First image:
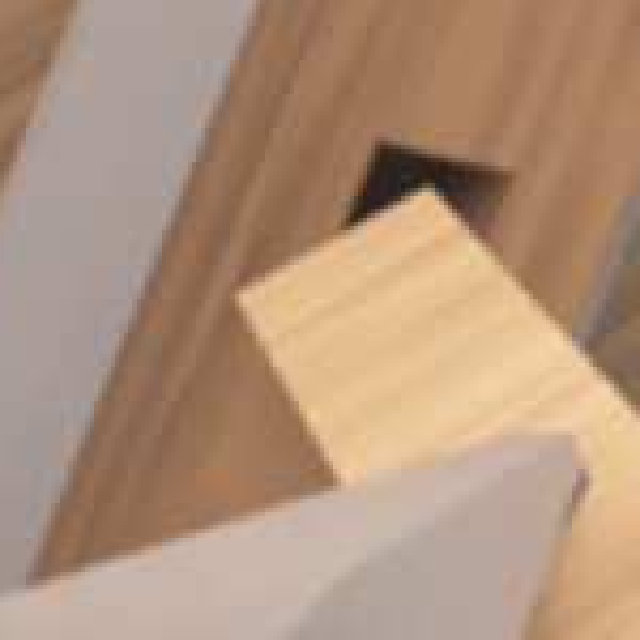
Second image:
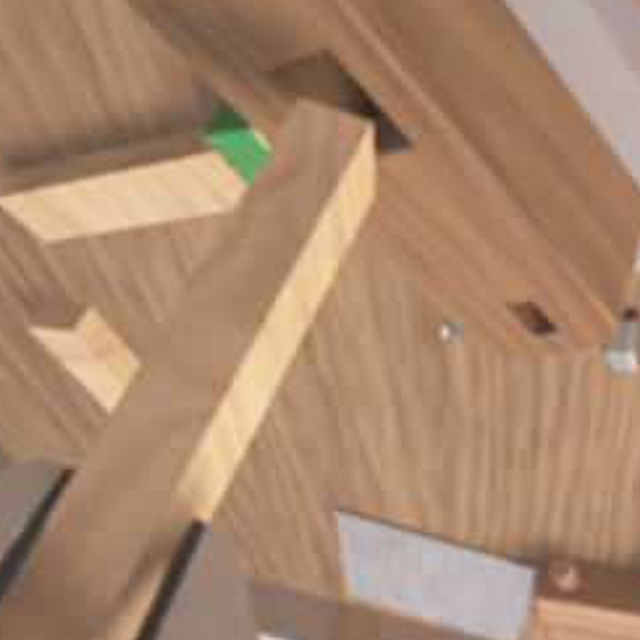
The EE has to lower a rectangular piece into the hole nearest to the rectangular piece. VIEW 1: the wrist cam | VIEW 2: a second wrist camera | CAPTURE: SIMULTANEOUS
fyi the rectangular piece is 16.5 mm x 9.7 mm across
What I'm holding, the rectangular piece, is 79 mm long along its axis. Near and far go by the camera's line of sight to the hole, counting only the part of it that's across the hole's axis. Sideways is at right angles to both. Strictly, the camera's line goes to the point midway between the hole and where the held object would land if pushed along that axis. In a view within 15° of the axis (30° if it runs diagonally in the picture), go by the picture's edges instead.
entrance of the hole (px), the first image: [411, 254]
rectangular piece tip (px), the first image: [366, 283]
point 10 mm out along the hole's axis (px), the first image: [433, 293]
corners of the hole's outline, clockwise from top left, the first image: [379, 144], [515, 177], [441, 357], [302, 334]
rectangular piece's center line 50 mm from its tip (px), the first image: [559, 547]
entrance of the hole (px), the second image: [340, 110]
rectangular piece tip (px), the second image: [338, 148]
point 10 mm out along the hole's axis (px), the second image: [312, 160]
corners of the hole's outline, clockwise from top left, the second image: [266, 72], [326, 50], [411, 146], [352, 163]
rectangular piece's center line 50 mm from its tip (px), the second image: [147, 496]
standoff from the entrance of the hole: 9.8 mm
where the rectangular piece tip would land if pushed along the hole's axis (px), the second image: [365, 99]
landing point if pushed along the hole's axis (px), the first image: [347, 244]
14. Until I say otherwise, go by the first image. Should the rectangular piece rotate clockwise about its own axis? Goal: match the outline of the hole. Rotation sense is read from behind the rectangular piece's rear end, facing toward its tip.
no
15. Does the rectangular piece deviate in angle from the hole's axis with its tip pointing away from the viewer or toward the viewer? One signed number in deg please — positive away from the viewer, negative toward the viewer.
-1.2
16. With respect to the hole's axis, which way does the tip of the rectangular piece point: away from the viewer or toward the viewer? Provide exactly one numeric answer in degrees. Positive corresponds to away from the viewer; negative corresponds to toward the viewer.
-1.2
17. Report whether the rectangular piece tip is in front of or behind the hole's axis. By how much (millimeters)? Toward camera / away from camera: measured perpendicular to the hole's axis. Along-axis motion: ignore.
in front, 3.3 mm
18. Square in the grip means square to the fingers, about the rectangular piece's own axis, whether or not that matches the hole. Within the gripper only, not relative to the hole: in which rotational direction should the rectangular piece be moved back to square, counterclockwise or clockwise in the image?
Clockwise
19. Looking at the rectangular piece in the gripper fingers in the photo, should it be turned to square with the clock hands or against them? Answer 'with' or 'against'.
with
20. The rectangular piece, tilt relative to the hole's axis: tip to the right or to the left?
left
